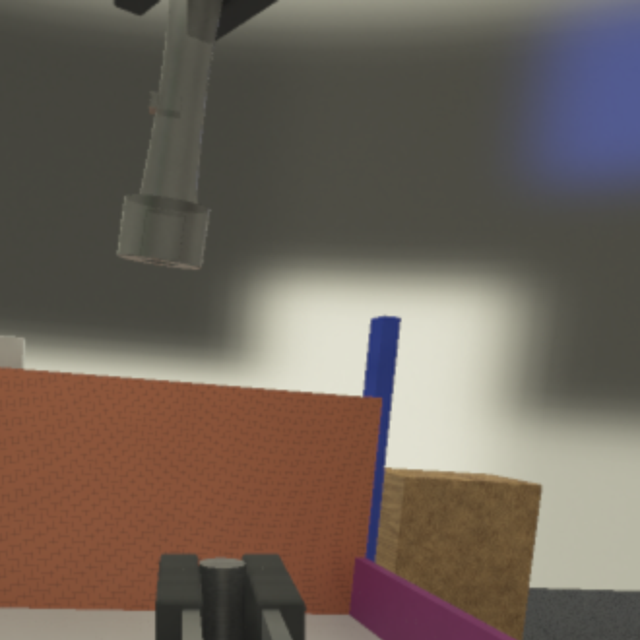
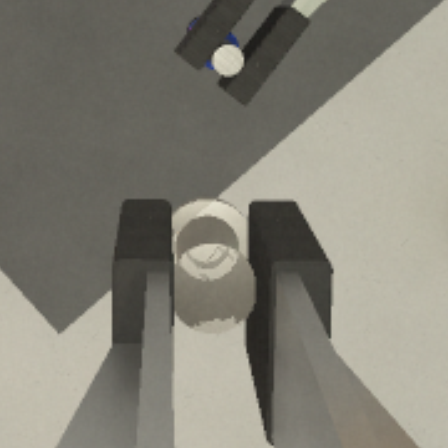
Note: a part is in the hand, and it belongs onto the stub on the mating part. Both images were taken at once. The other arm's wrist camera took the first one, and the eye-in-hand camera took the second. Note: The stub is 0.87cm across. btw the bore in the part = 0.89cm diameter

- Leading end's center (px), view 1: (159, 262)
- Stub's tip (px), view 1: (222, 562)
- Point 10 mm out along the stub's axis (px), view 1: (222, 510)
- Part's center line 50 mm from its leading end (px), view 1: (193, 19)
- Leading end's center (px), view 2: (206, 241)
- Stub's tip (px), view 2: (228, 60)
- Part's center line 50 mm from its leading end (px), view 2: (210, 273)
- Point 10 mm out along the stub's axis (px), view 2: (231, 63)
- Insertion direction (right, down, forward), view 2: [-0.03, -0.12, 0.99]
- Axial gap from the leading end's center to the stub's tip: 61.8 mm
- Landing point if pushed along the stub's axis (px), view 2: (193, 178)
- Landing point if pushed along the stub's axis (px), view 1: (159, 532)
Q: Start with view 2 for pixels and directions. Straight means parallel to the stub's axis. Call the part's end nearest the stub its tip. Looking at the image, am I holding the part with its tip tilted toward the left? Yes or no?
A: No
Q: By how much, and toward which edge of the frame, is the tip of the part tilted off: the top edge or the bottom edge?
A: 11° toward the bottom edge
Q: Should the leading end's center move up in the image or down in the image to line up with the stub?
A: Up
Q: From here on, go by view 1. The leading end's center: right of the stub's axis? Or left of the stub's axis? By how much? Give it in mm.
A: Left, 13.1 mm
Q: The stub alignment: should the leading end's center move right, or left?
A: Right
